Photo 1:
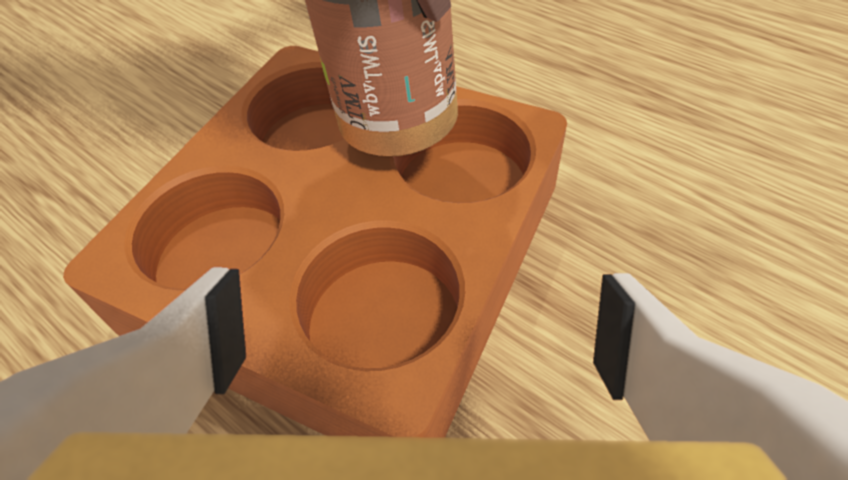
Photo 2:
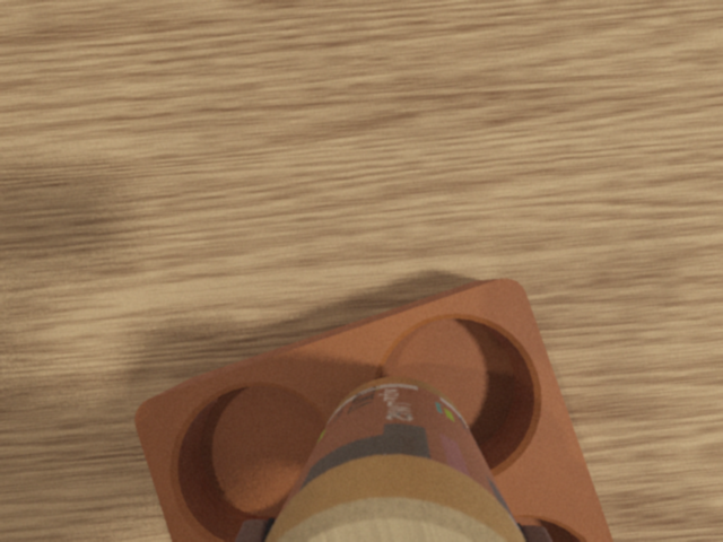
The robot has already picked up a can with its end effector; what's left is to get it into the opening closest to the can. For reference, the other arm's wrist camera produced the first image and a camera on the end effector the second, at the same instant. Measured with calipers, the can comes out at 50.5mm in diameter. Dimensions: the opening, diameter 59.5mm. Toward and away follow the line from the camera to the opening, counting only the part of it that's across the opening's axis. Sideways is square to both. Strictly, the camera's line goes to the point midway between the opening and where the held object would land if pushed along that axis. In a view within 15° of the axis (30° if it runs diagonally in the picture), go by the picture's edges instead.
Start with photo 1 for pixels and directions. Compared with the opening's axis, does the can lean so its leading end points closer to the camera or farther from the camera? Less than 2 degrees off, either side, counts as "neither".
Closer
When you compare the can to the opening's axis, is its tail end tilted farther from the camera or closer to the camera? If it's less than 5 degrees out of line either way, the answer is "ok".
ok
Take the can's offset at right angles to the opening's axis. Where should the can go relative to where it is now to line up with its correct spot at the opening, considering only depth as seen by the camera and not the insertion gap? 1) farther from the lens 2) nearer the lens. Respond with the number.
2
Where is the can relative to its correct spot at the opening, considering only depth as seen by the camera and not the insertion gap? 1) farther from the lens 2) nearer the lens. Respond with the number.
1
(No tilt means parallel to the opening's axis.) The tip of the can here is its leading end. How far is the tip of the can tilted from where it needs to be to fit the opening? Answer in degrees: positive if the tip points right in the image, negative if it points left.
+3°
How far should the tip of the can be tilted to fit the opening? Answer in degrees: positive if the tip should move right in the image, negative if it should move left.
-3°
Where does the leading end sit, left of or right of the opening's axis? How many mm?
26 mm left
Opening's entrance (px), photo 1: x=461, y=147
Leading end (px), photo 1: x=398, y=118
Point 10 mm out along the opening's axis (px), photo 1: x=461, y=129
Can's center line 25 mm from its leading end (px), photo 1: x=390, y=68
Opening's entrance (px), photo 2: x=456, y=398
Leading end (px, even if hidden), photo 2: x=396, y=449
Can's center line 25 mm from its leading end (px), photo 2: x=396, y=479
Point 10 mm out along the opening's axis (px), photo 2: x=462, y=405
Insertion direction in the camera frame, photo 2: [-0.01, 0.04, 1.00]
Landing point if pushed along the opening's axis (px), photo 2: x=394, y=437
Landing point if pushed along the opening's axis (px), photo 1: x=400, y=140
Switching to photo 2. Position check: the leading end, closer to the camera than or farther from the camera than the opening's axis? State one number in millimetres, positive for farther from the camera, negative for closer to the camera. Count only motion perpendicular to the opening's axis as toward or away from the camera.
3
